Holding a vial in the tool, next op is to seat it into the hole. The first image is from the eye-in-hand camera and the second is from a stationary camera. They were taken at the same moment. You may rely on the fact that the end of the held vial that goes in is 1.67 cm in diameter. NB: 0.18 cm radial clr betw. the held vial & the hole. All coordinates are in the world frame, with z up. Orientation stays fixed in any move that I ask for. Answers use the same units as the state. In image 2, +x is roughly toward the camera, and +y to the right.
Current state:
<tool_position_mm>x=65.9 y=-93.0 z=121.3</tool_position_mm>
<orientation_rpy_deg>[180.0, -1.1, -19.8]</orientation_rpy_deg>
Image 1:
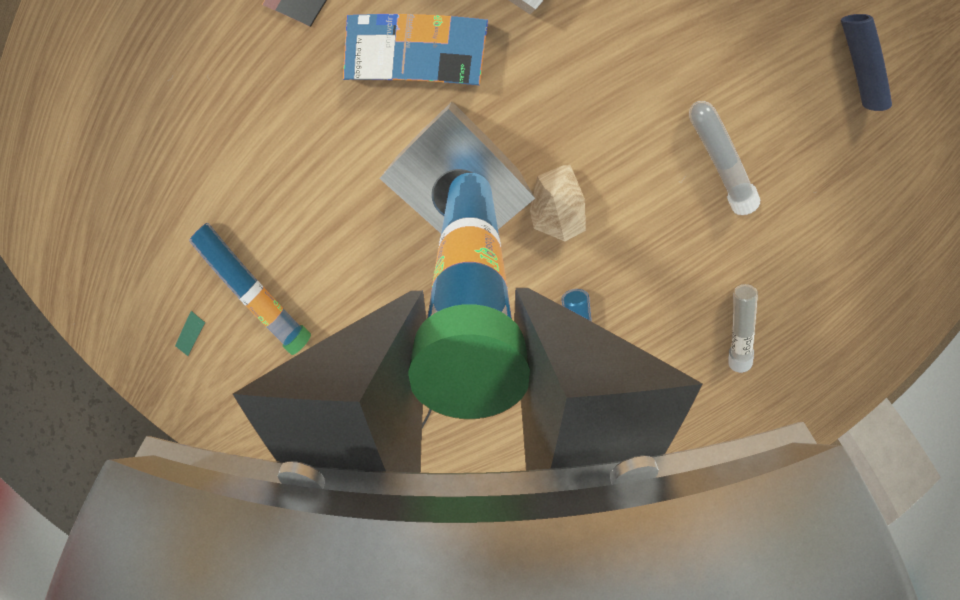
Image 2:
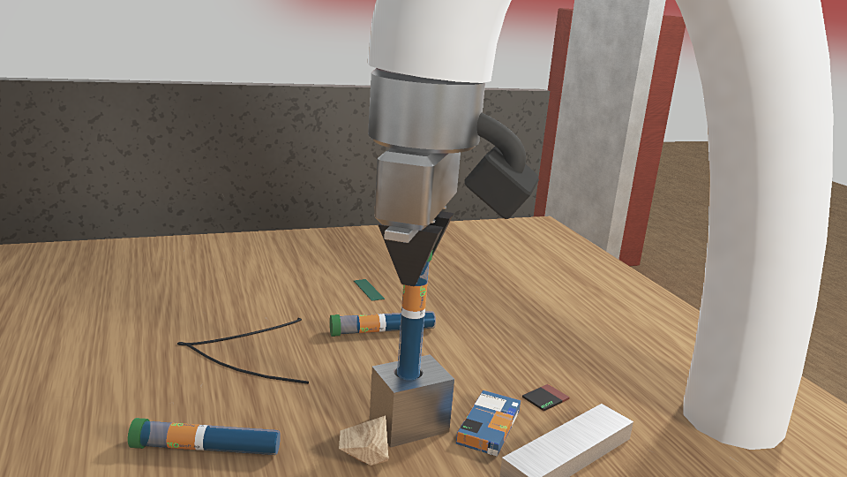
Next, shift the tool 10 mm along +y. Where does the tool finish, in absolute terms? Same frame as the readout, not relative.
x=65.9 y=-83.0 z=121.3
